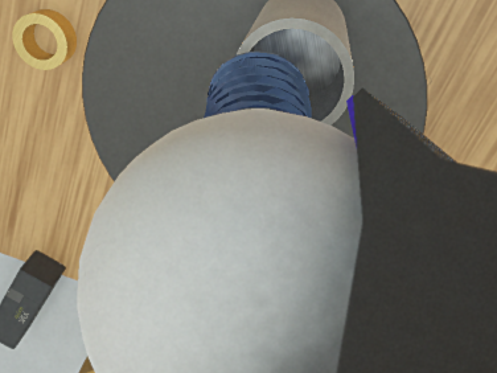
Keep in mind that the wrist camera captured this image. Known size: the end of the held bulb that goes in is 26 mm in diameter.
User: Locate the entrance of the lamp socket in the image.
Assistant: (292, 81)
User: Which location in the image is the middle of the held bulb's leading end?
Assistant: (258, 94)
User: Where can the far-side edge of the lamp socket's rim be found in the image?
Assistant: (279, 127)
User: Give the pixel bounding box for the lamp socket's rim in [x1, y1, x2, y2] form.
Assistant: [241, 28, 344, 129]
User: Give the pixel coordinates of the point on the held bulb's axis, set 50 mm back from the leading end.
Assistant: (257, 239)
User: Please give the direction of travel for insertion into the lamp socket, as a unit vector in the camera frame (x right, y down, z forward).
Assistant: [0.10, -0.45, 0.89]
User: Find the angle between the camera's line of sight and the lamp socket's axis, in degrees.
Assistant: 16.7 deg
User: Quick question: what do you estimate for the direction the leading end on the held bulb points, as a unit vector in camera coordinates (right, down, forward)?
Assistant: [0.00, -0.66, 0.75]
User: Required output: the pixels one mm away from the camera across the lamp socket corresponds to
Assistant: 3.7
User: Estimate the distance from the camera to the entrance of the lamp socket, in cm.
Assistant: 14.6 cm
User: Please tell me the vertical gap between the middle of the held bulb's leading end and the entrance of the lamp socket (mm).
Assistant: 6.0 mm
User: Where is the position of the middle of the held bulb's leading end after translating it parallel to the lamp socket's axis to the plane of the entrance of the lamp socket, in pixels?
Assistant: (260, 87)
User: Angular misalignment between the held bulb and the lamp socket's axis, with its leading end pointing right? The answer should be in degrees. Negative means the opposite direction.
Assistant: -9.0
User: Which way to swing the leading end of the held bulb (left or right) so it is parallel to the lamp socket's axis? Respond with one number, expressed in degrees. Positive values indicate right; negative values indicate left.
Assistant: +9.0
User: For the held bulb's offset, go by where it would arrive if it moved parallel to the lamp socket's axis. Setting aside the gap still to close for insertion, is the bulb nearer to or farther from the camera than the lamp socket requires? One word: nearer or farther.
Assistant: farther
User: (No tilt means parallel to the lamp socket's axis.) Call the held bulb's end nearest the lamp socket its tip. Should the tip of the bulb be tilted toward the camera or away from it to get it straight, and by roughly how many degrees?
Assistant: Away from the camera, 12.6°
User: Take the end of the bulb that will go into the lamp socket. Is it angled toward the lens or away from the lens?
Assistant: Toward the lens
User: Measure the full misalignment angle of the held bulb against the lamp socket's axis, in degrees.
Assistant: 15.5 deg
